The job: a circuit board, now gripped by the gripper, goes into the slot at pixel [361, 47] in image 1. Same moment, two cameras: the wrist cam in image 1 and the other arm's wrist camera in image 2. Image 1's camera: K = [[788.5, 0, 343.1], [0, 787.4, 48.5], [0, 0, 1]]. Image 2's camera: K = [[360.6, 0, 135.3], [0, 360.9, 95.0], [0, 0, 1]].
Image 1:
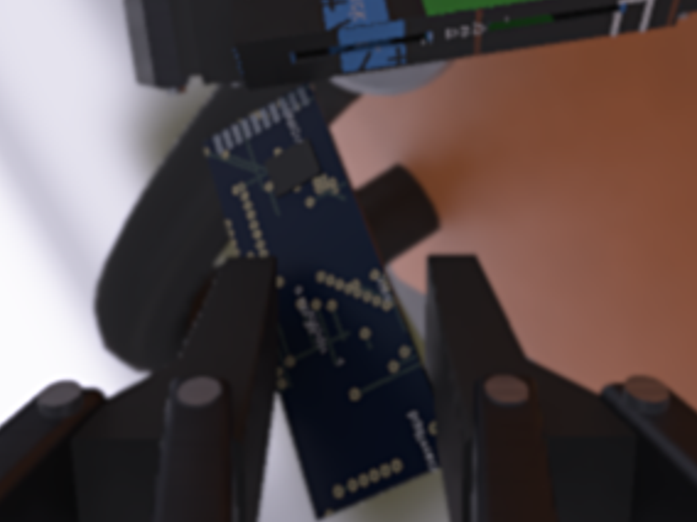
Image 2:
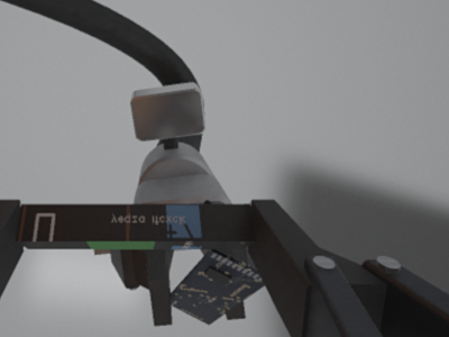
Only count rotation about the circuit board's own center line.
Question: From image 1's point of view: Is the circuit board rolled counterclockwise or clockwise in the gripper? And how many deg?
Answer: 25° counterclockwise

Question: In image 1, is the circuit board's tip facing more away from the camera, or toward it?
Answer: away

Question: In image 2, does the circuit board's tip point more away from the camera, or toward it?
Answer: toward
